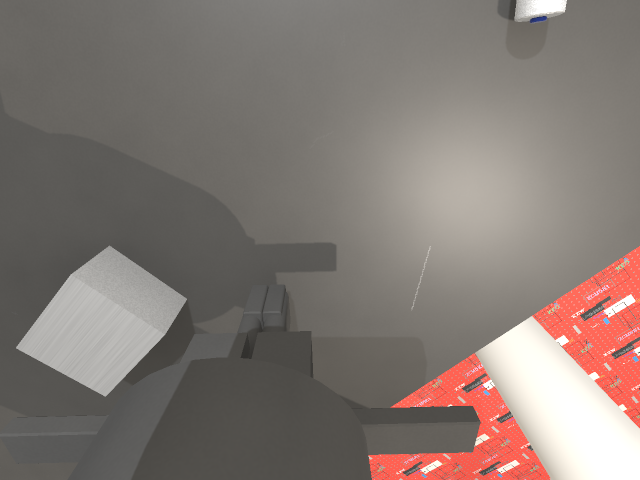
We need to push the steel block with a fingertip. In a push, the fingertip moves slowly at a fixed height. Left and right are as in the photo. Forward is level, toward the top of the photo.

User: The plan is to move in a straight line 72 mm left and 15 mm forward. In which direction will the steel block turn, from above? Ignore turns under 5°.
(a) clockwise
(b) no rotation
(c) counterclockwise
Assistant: c
